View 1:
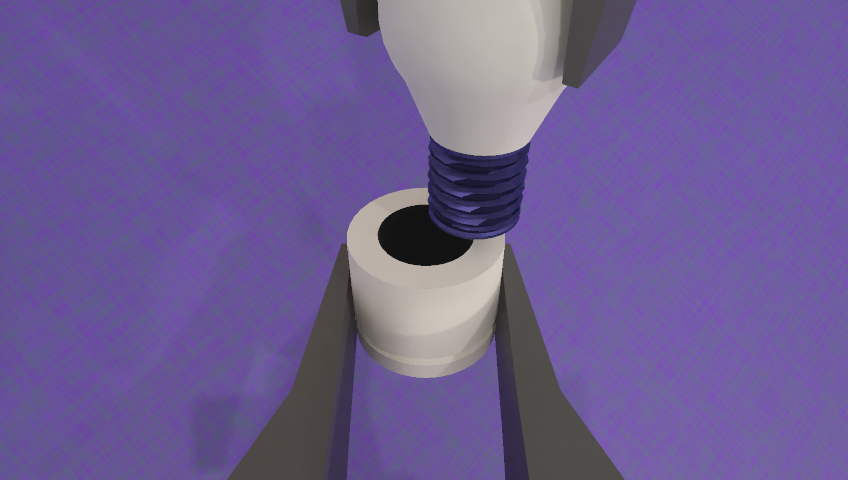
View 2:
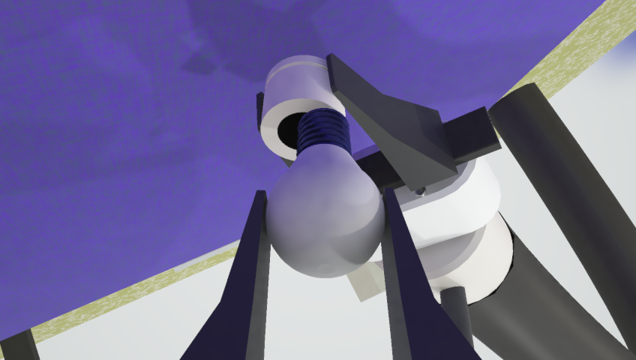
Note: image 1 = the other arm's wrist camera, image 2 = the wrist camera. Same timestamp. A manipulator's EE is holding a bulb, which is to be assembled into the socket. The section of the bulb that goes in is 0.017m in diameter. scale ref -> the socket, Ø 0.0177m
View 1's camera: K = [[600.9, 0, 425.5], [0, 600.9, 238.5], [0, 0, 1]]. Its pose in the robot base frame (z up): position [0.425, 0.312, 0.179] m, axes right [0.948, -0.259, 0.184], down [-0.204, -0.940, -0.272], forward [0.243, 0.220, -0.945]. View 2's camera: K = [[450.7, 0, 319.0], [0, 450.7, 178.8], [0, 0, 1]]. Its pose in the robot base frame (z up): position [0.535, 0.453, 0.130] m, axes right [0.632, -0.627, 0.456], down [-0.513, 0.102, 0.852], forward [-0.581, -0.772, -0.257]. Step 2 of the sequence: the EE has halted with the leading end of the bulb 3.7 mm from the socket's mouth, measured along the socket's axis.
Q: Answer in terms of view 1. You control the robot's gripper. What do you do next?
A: Shift the bulb 8.6 mm left and 1.7 mm to the near side. Then push it straight in.

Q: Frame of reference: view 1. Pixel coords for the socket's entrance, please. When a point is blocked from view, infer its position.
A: (425, 233)

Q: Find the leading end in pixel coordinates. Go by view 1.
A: (473, 212)

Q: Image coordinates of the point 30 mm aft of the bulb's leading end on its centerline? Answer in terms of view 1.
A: (486, 51)

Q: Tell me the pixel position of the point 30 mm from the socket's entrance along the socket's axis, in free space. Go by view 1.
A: (425, 79)

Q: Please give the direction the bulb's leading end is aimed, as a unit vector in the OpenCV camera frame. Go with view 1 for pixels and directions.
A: [-0.01, 0.78, 0.63]

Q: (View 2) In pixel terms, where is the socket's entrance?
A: (303, 132)

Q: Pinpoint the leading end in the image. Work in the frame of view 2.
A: (323, 127)

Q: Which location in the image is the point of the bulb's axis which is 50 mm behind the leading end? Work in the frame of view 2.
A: (326, 260)

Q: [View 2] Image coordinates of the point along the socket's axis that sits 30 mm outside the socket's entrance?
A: (302, 202)

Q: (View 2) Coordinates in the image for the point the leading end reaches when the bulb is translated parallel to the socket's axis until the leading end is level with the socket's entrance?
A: (323, 119)

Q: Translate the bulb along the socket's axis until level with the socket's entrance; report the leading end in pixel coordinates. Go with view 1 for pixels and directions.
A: (472, 228)

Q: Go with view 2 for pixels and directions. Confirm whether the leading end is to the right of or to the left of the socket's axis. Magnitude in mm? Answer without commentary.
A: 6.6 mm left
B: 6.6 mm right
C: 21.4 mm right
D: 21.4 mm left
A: B

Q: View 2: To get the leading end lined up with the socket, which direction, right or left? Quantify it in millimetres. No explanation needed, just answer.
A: left, 6.6 mm

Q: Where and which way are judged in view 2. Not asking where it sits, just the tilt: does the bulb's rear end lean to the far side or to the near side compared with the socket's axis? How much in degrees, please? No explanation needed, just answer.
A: near side, 1°
